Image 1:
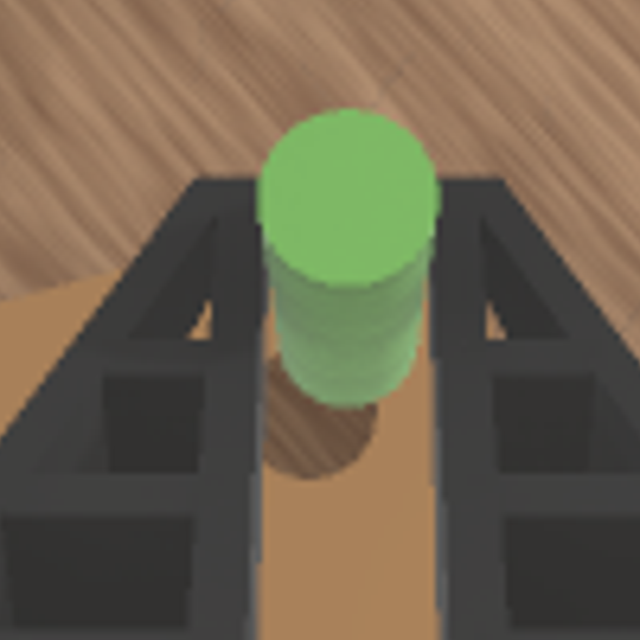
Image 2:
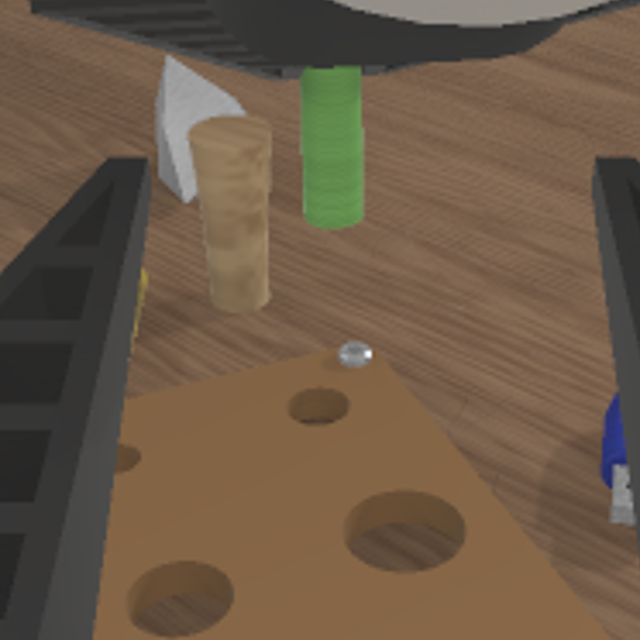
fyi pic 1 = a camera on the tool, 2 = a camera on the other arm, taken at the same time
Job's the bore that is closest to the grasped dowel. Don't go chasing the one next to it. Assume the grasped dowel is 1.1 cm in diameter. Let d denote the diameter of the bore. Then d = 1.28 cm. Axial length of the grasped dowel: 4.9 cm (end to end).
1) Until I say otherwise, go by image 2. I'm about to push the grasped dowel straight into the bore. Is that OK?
Not yet. Shift the grasped dowel 4 mm left. Then push it straight in.
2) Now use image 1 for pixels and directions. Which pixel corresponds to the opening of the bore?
(309, 412)
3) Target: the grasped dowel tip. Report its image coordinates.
(348, 338)
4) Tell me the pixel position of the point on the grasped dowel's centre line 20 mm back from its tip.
(348, 288)
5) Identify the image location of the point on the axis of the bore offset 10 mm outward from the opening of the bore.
(306, 396)
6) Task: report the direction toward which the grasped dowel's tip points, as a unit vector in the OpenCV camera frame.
[0.00, 0.22, 0.98]
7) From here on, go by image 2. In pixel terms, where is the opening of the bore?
(318, 406)
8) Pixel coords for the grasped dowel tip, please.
(333, 215)
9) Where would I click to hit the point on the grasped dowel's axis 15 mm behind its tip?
(331, 141)
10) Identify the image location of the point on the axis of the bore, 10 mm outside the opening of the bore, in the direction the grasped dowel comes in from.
(316, 364)
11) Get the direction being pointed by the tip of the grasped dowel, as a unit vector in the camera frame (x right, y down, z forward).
[0.00, 0.90, 0.44]
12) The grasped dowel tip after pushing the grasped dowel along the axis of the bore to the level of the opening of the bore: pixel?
(338, 404)
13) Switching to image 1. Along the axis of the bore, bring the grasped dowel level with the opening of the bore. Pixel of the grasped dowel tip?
(352, 414)
